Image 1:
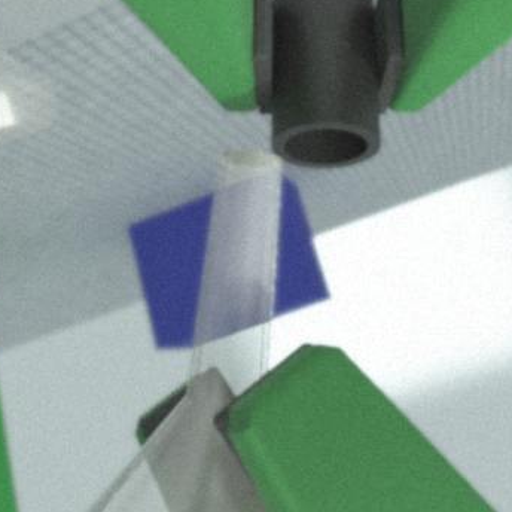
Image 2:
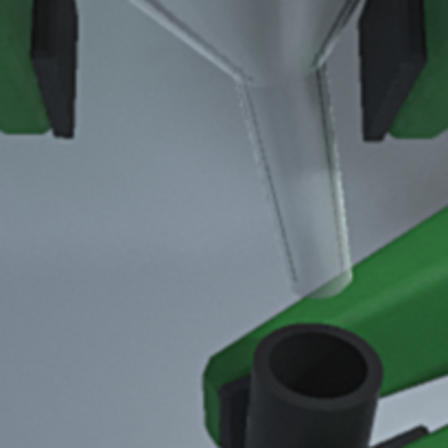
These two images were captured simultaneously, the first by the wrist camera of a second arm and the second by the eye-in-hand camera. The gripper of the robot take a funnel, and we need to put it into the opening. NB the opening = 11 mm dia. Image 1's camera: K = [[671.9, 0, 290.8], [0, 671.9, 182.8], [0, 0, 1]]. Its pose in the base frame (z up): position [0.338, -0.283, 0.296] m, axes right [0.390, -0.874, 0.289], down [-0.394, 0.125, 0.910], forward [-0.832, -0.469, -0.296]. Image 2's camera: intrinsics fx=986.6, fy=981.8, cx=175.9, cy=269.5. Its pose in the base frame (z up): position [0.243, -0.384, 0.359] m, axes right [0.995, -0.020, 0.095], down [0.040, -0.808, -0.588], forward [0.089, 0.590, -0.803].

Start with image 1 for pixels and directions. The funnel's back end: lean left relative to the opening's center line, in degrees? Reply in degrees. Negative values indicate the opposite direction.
5
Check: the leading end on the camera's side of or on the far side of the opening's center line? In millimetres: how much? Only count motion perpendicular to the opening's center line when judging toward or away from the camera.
camera's side, 5.6 mm
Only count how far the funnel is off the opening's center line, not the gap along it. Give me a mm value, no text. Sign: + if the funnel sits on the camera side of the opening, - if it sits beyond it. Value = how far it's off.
5.6
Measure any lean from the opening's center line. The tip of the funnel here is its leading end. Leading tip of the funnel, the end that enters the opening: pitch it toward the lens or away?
Away
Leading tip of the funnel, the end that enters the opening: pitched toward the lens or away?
Toward the lens
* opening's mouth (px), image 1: (325, 147)
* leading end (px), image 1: (251, 156)
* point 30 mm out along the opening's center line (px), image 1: (330, 386)
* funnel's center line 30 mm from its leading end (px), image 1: (225, 412)
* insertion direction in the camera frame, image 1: [0.00, -0.93, 0.37]
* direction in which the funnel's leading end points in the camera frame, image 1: [0.09, -0.99, 0.13]
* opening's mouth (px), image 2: (318, 364)
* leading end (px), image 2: (319, 278)
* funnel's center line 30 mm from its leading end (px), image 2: (276, 48)
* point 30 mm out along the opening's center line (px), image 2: (354, 124)
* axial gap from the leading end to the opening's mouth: 3.7 mm
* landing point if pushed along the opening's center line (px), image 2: (316, 302)
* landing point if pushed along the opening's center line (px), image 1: (251, 128)
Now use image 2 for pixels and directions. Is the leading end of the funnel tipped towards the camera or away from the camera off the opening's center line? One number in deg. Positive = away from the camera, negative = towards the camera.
4
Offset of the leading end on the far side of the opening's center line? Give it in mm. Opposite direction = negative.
10.8
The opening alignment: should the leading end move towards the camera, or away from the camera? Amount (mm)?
towards, 10.8 mm
